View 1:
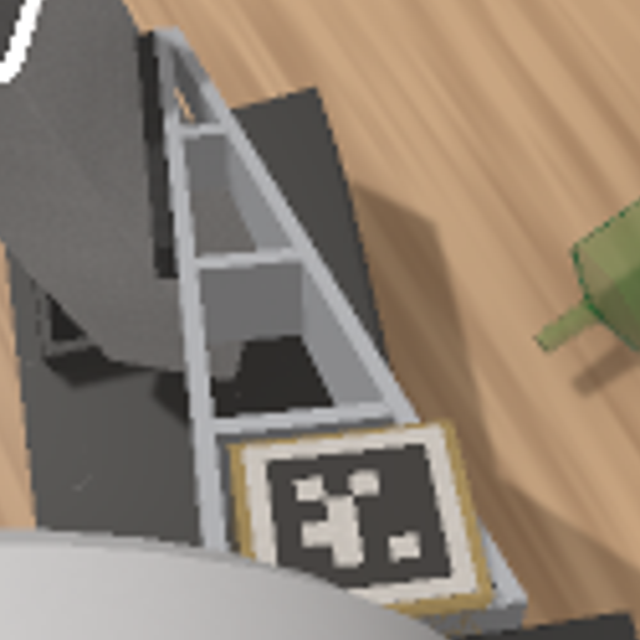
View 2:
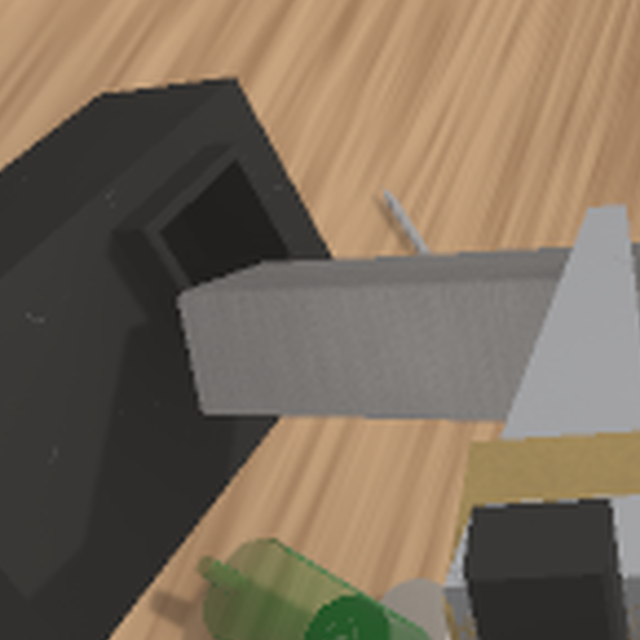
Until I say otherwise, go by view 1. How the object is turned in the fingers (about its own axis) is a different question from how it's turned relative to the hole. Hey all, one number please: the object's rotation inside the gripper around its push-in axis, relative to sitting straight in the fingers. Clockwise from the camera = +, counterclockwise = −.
20°
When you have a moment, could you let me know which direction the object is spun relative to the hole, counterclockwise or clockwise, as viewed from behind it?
Clockwise
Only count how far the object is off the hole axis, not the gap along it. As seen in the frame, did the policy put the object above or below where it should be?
Below
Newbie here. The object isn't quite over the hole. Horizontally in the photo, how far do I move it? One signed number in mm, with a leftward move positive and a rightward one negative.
+12.1 mm
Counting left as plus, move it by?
12.1 mm
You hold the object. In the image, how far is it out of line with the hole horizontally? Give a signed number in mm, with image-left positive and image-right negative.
-12.1 mm
